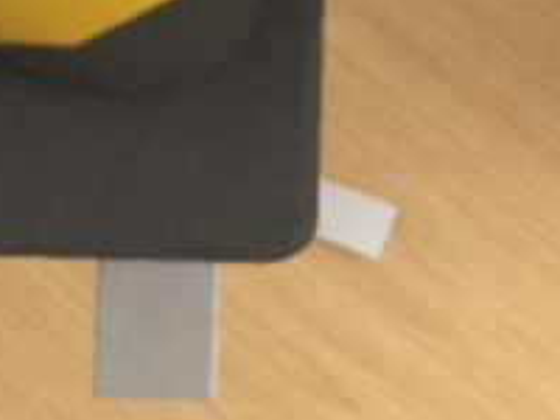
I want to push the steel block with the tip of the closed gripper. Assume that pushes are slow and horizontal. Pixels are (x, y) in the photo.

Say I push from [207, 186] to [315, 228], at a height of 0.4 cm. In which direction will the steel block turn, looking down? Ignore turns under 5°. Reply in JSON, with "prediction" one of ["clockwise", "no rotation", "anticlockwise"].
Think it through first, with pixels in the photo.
In the photo, it goes mostly right.
The center of mass is at [342, 215].
The push's line passes below the center of mass.
Pushing right, below the center of mass, turns it counterclockwise.
Answer: {"prediction": "anticlockwise"}
